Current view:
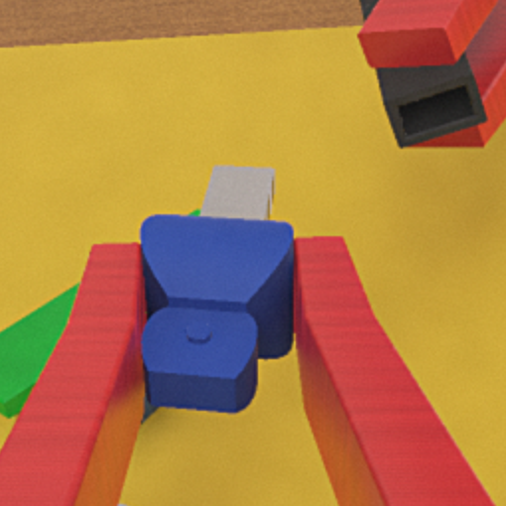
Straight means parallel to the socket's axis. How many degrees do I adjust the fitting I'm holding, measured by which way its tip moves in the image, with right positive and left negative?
-8°
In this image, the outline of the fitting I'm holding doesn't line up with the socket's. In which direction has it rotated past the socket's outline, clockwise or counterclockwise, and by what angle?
Clockwise, 19°.
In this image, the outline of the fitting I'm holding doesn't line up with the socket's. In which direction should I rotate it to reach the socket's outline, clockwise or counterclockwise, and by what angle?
Counterclockwise, 19°.
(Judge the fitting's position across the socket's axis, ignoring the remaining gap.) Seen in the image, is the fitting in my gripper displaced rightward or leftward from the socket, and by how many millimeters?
Leftward, 33.5 mm
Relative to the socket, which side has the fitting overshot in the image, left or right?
Left
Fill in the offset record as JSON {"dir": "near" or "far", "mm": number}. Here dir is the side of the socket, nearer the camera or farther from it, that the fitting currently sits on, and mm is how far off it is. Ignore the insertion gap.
{"dir": "far", "mm": 4.8}
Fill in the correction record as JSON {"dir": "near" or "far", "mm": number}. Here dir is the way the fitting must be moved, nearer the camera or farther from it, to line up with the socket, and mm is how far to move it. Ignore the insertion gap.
{"dir": "near", "mm": 4.8}
